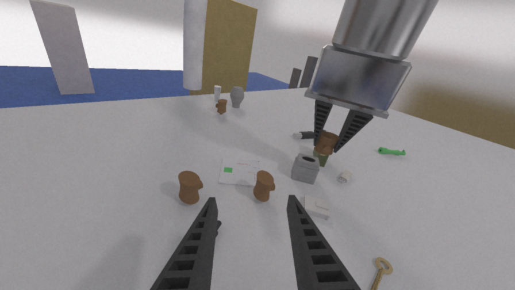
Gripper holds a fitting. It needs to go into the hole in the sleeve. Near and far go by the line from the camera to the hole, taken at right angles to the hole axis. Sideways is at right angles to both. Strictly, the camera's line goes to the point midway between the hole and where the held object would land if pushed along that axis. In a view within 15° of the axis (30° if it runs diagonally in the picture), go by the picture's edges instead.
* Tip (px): (321, 154)
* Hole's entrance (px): (308, 159)
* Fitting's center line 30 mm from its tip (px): (329, 135)
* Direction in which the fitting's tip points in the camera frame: [-0.16, 0.82, 0.54]
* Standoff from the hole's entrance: 9 mm
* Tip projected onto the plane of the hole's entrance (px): (319, 160)
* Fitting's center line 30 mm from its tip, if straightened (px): (329, 135)
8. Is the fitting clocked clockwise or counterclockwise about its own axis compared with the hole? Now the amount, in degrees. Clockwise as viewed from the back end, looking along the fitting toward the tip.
Unclear from this view: somewhere between 8.0° clockwise and 32.0° counterclockwise. A closer look or another angle would help.
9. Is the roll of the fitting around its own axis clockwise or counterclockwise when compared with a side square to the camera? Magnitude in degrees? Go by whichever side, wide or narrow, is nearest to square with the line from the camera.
Hard to tell from this view: probably between 18.0° clockwise and 22.0° counterclockwise. I'd look again from closer, or from another side.
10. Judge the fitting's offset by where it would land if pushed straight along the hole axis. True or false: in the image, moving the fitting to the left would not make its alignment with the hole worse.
True
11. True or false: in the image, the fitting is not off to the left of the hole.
True
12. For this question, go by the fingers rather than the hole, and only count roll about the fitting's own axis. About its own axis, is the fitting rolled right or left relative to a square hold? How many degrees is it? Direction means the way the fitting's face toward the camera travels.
Hard to tell from this view: somewhere between 16.0° left and 24.0° right. I'd look again from closer, or from another side.
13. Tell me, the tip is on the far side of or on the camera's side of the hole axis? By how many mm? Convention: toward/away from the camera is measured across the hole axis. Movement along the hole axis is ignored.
Hard to tell from this view: somewhere between 1 mm to the far side and 13 mm to the far side. A closer look or another angle would help.
